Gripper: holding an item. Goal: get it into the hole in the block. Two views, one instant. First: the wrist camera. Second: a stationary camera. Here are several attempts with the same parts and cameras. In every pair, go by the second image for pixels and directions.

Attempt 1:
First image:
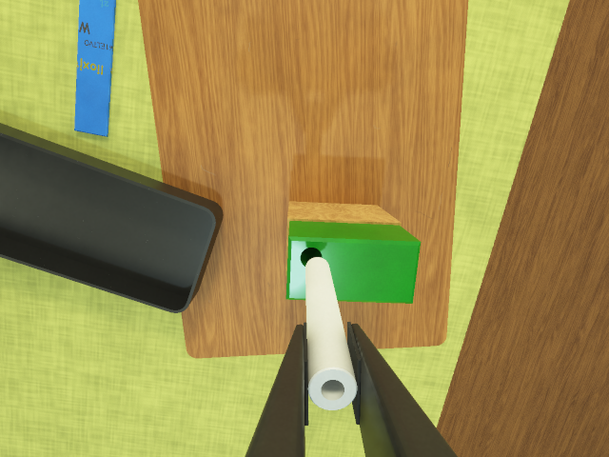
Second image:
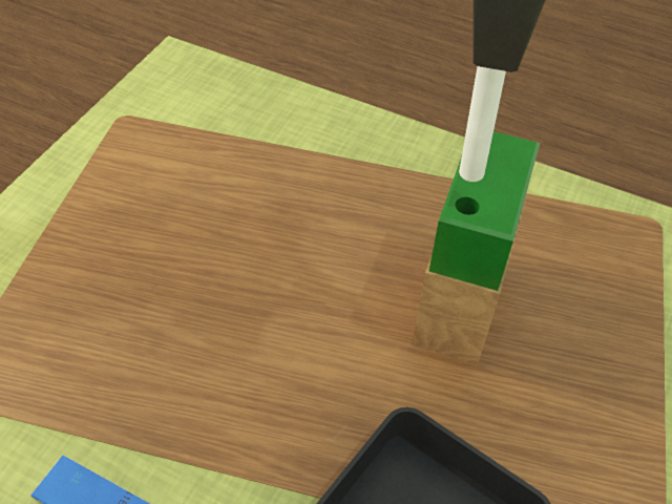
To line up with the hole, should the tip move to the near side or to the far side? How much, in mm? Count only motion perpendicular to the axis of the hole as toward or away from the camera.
near side, 2.0 mm

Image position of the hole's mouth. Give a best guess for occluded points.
[467, 205]

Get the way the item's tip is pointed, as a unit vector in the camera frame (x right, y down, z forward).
[0.00, 0.62, 0.78]

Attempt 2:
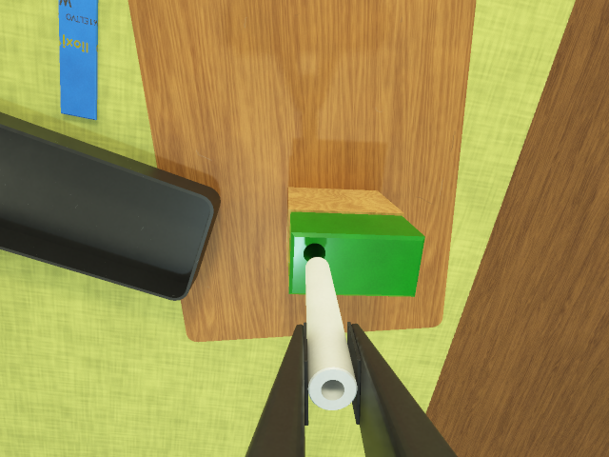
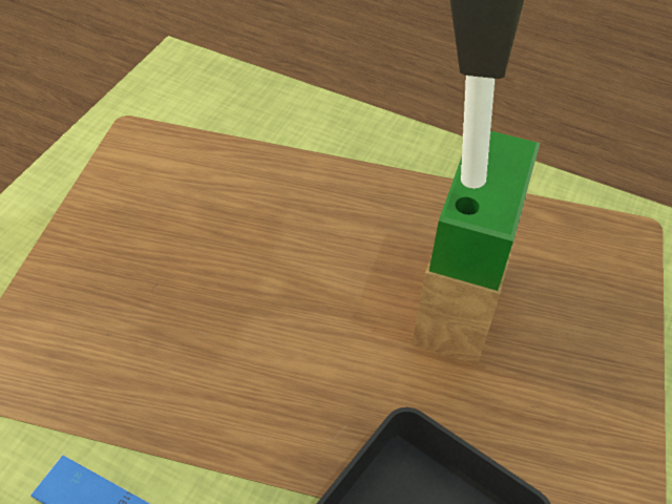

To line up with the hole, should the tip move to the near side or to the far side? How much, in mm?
0.0 mm

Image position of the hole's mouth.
[467, 205]

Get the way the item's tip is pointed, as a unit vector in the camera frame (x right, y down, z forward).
[0.09, 0.62, 0.78]

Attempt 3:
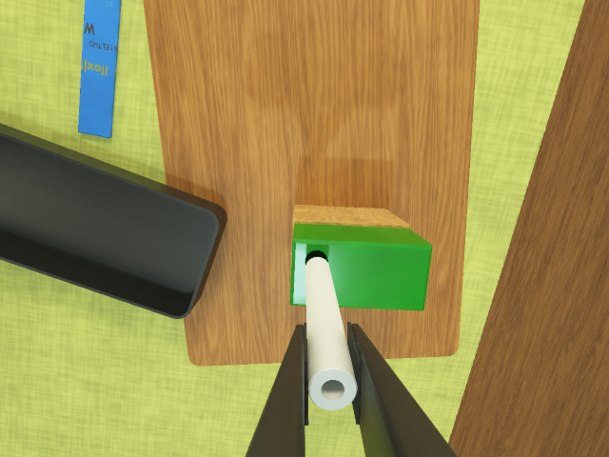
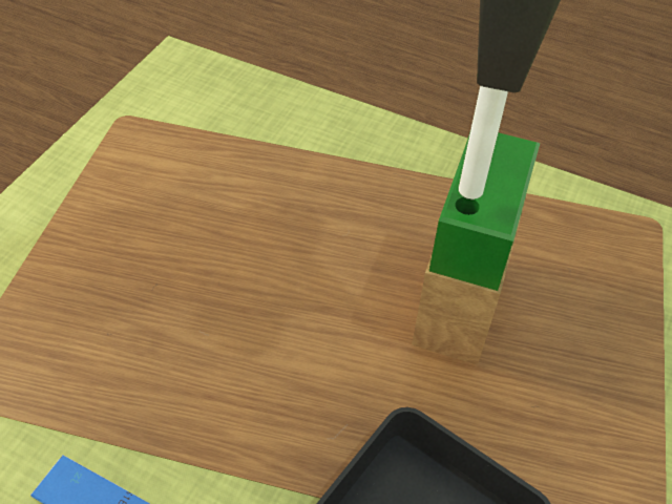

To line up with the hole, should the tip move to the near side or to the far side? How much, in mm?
0.0 mm

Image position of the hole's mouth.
[467, 205]

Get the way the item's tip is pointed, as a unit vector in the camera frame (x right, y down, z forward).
[-0.03, 0.63, 0.77]

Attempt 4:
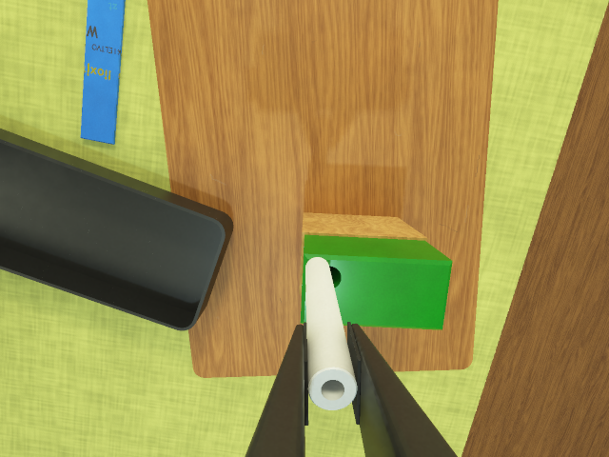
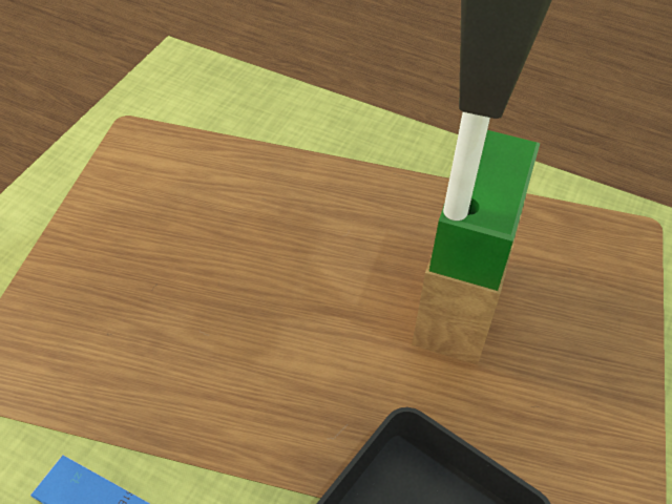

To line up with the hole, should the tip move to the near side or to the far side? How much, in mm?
far side, 5.6 mm

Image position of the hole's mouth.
[467, 205]

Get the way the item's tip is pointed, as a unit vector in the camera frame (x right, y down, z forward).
[-0.03, 0.64, 0.77]

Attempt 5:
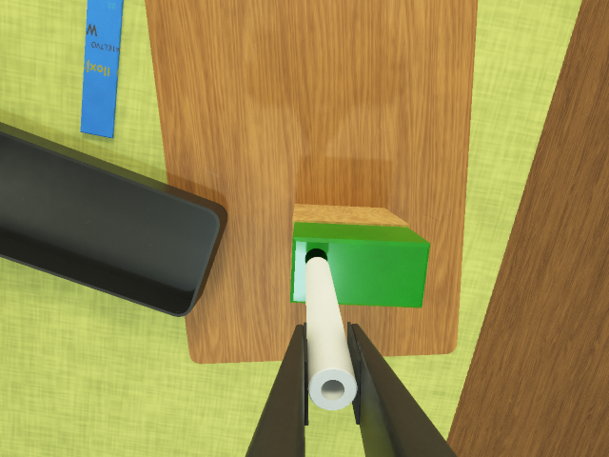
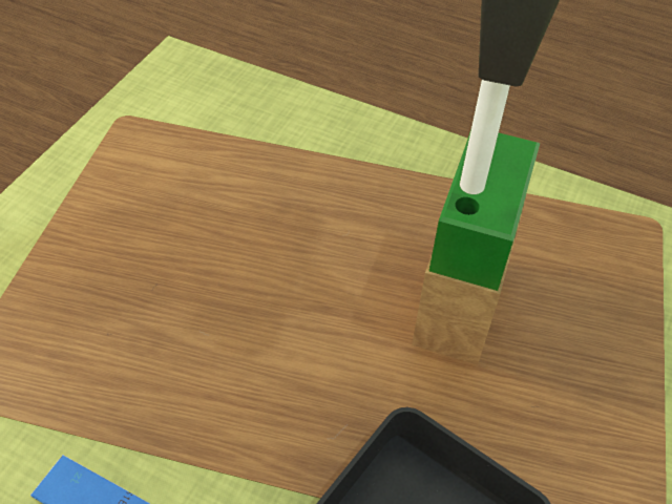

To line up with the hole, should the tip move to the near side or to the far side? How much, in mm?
0.0 mm

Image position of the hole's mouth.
[467, 205]

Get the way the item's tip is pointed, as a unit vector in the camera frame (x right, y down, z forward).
[-0.03, 0.63, 0.77]
